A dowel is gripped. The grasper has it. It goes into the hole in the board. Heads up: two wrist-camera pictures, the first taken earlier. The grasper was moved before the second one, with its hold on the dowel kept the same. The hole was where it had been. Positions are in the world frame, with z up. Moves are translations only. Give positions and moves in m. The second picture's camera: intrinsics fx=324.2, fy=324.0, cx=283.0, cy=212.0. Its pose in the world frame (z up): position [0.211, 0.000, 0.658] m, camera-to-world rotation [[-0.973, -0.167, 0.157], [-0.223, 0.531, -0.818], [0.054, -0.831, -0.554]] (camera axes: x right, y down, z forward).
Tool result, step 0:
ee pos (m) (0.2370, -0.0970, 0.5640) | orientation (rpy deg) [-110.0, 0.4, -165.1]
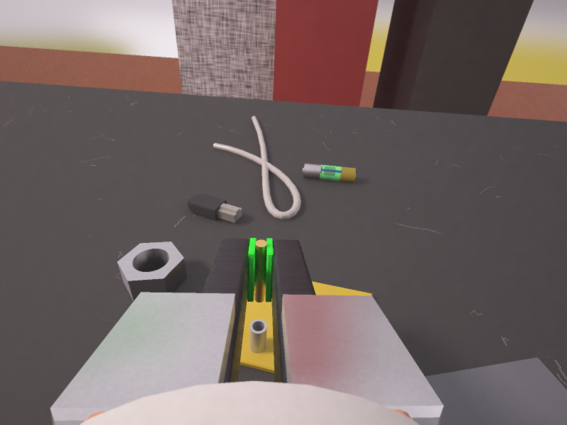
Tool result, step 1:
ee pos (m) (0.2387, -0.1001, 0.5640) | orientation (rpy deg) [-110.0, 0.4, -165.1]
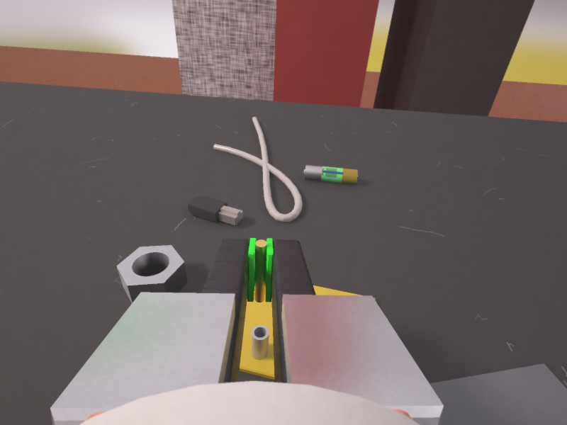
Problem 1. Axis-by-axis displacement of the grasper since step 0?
(0.0017, -0.0031, 0.0000)
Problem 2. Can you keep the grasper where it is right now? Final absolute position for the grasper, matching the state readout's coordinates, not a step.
(0.2387, -0.1001, 0.5640)
